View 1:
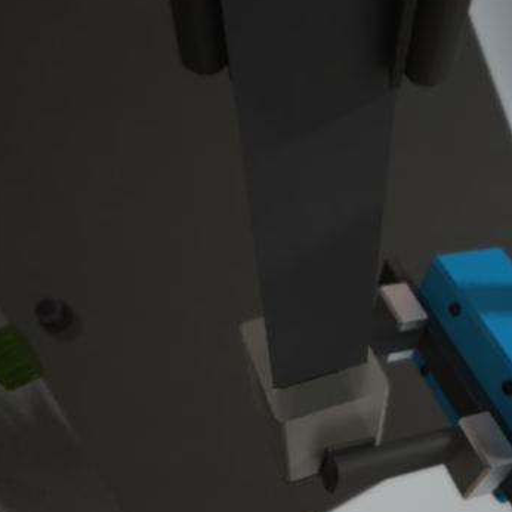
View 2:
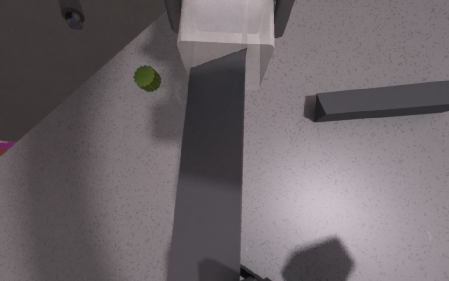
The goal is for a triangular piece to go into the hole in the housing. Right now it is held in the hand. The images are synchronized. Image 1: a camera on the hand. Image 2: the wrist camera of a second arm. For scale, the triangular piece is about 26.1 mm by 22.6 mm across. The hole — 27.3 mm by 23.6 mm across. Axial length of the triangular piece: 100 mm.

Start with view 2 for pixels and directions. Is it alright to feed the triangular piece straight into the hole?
Yes. It's lined up and straight, so guide it straight in.
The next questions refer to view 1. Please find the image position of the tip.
[311, 353]
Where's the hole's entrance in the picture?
[311, 354]
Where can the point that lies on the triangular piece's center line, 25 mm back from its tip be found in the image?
[308, 286]
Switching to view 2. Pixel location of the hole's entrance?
[225, 70]
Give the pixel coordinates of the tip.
[224, 70]
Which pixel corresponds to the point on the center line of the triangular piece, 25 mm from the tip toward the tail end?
[221, 125]
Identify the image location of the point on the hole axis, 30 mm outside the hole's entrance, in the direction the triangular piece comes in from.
[221, 137]
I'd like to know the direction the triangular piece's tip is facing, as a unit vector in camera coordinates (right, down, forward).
[0.05, -0.97, 0.24]
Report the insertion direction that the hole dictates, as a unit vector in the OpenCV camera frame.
[0.05, -0.97, 0.24]
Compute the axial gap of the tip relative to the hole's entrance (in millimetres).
0
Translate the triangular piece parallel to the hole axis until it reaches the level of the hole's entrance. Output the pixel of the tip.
[224, 70]
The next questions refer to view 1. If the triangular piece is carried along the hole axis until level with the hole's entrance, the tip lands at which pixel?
[311, 354]
